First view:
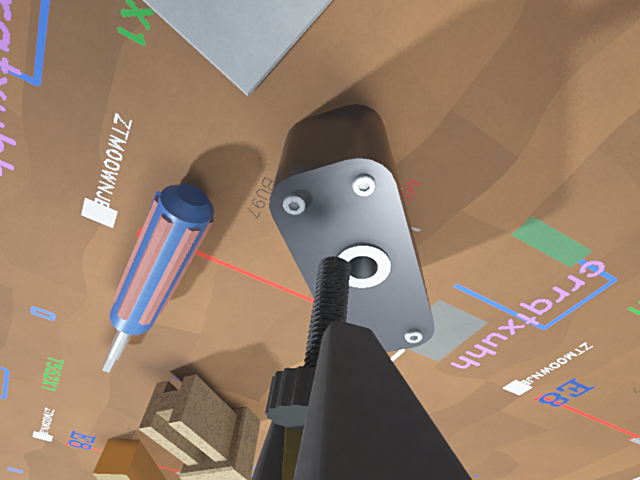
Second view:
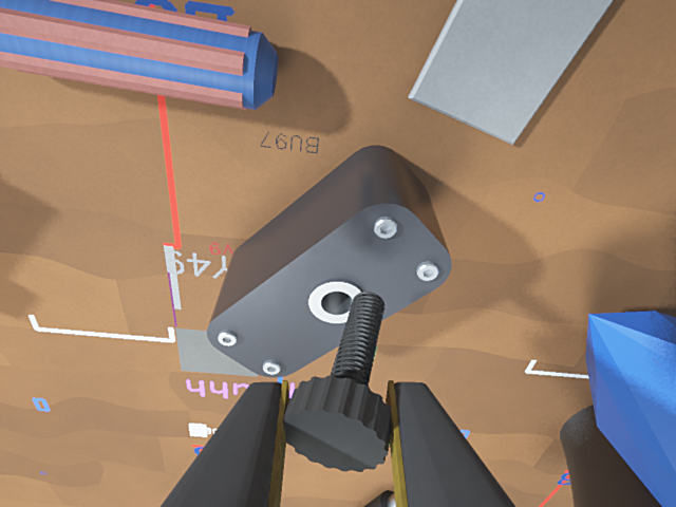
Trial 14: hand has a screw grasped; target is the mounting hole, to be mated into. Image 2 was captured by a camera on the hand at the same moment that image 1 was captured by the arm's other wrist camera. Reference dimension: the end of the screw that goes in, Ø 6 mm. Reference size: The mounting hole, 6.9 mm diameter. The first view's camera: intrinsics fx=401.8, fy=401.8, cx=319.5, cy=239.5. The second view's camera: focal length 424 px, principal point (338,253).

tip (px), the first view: (335,265)
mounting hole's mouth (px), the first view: (362,267)
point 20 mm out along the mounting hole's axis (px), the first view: (366,346)
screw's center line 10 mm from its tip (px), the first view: (329,314)
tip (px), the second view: (368,303)
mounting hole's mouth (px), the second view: (337,303)
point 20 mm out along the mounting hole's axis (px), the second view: (336,384)
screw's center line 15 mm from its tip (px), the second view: (351,370)
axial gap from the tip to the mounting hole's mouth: 8.9 mm
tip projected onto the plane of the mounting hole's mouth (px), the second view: (366,271)
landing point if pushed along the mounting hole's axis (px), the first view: (335,235)
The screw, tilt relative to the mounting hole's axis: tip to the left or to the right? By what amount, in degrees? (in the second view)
13° right
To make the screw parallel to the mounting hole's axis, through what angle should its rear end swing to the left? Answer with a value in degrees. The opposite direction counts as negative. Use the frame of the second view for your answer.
-13
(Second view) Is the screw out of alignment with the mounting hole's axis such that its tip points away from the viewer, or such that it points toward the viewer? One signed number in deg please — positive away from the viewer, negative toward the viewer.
0
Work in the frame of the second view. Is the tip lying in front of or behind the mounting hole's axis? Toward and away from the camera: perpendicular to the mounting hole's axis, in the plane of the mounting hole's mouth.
in front
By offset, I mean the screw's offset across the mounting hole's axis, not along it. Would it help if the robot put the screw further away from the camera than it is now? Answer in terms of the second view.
Yes
